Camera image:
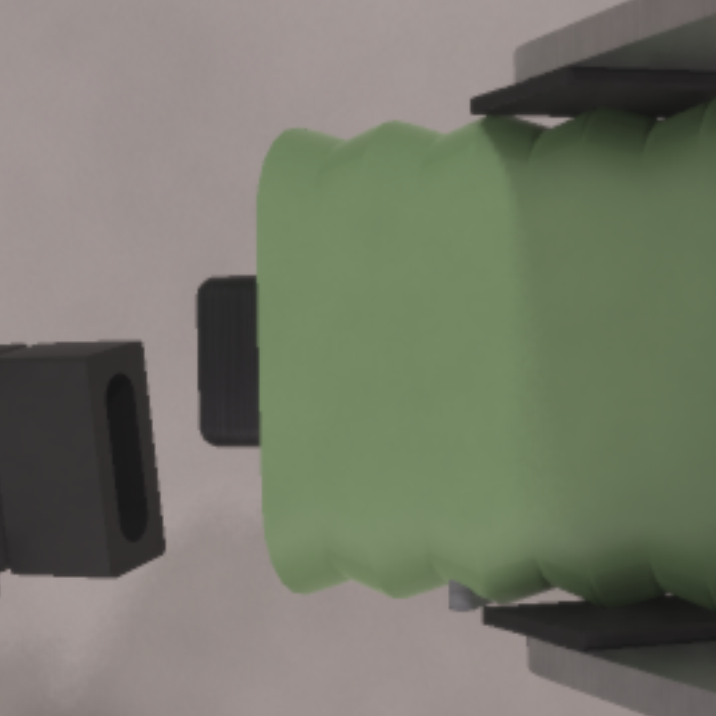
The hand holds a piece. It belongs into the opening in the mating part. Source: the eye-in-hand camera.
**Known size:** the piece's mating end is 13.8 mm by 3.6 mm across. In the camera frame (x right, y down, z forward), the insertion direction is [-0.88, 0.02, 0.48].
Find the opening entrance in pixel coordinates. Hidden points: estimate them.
(127, 457)
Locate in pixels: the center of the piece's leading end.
(208, 361)
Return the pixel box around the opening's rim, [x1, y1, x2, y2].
[106, 372, 147, 542]
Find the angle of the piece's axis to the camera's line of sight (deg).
60.7
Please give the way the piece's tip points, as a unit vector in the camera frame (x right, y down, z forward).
[-0.89, 0.01, 0.46]
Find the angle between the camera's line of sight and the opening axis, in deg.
56.9
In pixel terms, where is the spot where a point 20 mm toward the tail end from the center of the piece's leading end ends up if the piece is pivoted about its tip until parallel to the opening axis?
(434, 356)
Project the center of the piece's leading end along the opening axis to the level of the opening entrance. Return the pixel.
(95, 364)
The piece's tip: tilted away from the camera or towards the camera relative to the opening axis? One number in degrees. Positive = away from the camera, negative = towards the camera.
-1.4
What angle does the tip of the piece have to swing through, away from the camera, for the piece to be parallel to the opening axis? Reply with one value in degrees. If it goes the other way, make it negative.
1.4
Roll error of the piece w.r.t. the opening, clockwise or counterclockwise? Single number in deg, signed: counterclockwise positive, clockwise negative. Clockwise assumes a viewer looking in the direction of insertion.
-8.5
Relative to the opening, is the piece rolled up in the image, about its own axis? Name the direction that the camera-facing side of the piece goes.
yes
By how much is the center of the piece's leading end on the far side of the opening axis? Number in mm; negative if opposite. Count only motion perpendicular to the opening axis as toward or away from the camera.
-4.7
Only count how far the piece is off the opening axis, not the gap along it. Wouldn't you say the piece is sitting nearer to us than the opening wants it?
Yes
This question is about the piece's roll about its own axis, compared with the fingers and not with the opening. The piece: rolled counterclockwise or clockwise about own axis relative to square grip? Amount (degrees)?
1.0 degrees counterclockwise
